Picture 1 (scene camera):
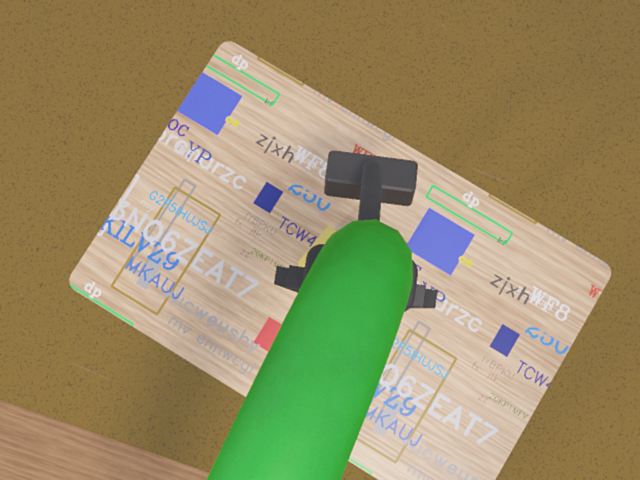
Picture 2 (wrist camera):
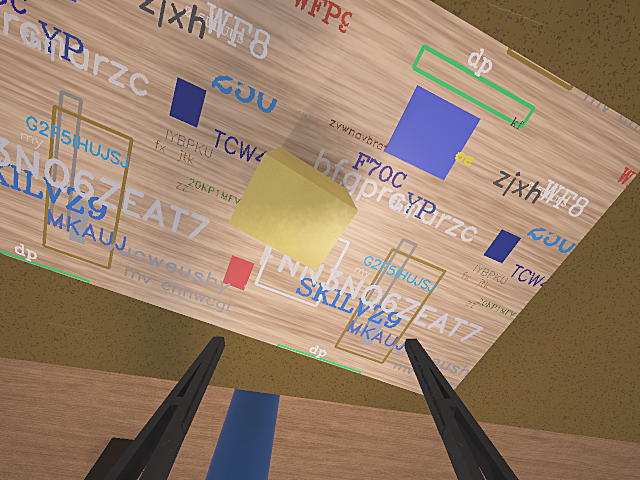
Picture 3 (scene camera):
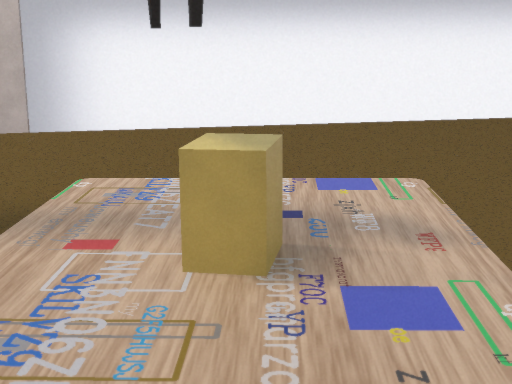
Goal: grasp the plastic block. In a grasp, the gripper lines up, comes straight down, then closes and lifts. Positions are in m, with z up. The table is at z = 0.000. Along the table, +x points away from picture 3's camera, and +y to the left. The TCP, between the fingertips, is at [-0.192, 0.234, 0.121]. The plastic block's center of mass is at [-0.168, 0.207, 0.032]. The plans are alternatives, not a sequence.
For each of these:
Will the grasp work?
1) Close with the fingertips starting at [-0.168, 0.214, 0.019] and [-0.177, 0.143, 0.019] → No
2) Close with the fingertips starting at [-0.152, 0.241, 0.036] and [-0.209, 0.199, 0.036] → No
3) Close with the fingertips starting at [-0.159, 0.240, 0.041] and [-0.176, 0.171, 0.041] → Yes
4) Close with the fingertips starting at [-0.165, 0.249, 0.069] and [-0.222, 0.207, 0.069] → No
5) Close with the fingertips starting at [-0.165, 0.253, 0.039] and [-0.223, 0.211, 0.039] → No
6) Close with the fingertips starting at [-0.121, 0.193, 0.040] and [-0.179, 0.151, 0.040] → No
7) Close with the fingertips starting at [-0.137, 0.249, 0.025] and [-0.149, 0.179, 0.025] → Yes
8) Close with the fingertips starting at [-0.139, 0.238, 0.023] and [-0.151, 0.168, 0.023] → Yes
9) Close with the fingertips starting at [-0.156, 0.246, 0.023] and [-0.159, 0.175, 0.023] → Yes
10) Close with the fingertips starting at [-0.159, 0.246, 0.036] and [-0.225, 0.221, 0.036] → No
